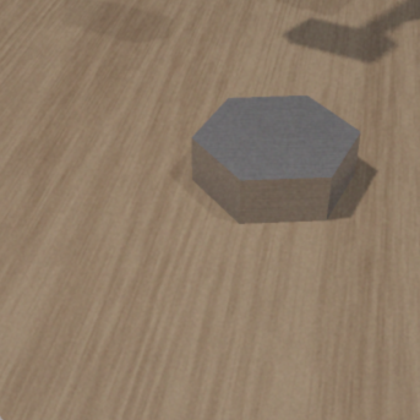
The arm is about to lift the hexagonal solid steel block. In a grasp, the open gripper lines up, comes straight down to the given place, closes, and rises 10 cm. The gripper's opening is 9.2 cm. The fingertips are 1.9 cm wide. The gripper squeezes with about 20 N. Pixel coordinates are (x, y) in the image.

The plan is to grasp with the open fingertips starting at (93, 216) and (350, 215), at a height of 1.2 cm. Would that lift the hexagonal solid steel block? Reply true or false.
false
